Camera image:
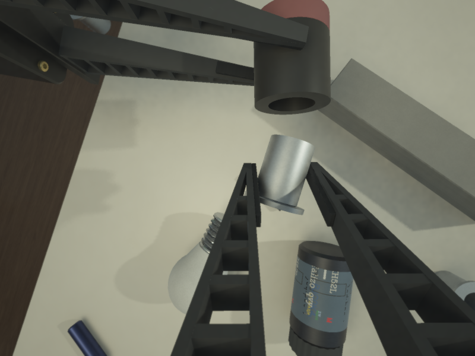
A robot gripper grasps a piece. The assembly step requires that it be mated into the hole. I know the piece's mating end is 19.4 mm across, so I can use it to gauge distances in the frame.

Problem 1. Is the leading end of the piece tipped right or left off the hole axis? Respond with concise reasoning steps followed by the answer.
Leading end at (292, 142)
20 mm back along its center line: (278, 186)
If it were straight, that would be at (293, 188)
The difference has a component of 14.5 px left
At about 2.37 px/mm, that's 14.5 / 2.37 = 6.1 mm
Its tail end leans asin(6.1 / 20) = 18° that way, so its leading end points right
Answer: Right
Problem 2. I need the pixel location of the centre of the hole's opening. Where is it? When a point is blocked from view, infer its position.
(291, 104)
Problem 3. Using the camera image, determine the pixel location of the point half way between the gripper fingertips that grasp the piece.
(280, 168)
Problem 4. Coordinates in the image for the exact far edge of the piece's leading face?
(292, 146)
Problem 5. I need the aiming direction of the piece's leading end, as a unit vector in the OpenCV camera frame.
[0.30, -0.95, -0.01]
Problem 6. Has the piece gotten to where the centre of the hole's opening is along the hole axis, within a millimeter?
No
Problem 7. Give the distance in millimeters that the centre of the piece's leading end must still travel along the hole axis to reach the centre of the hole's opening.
16.9 mm
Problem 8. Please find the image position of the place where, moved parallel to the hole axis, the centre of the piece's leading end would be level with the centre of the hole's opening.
(292, 103)
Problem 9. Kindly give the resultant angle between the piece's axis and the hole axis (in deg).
18°
